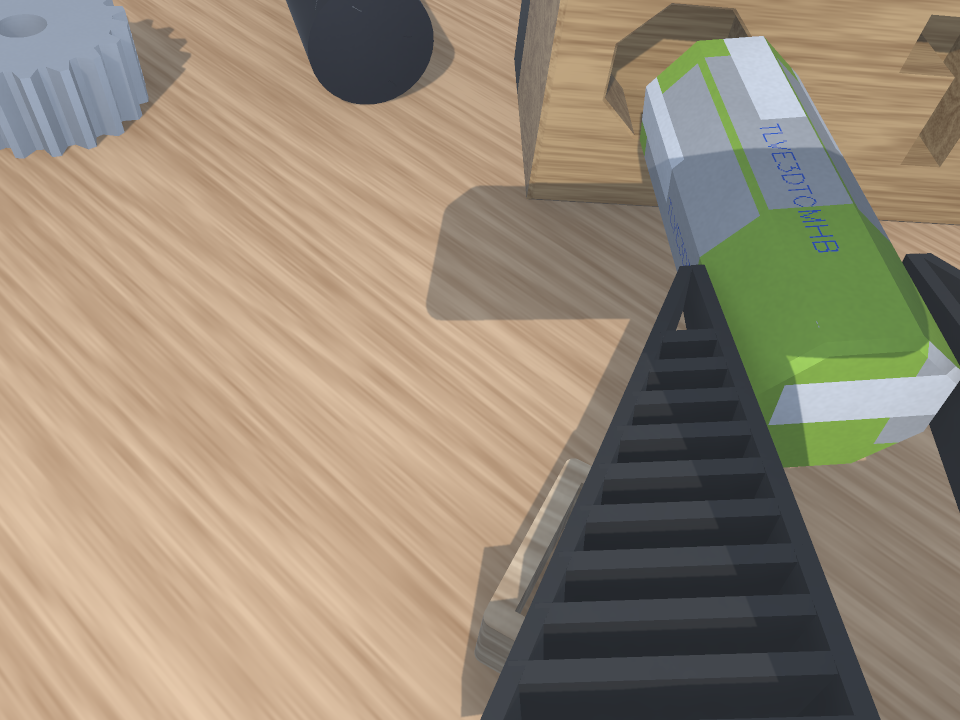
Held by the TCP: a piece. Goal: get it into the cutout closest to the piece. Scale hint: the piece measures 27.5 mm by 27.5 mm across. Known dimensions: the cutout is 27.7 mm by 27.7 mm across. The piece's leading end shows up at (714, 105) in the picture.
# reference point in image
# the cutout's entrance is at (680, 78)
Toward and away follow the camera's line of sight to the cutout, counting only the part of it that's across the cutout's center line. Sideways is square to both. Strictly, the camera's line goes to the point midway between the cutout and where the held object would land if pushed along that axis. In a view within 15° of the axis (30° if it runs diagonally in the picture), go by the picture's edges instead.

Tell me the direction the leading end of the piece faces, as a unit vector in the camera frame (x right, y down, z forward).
[-0.04, -0.78, 0.63]
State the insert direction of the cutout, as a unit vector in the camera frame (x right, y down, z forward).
[-0.02, -0.78, 0.63]
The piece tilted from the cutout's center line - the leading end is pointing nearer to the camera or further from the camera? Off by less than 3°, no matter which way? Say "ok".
ok
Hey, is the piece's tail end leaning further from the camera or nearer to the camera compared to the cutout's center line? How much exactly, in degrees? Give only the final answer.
0°
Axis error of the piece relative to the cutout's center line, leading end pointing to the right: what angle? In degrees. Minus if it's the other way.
-1
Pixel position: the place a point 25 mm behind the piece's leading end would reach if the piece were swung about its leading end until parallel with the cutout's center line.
(746, 188)
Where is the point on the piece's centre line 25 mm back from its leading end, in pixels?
(748, 188)
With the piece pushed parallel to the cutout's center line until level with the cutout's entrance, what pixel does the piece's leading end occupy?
(704, 77)
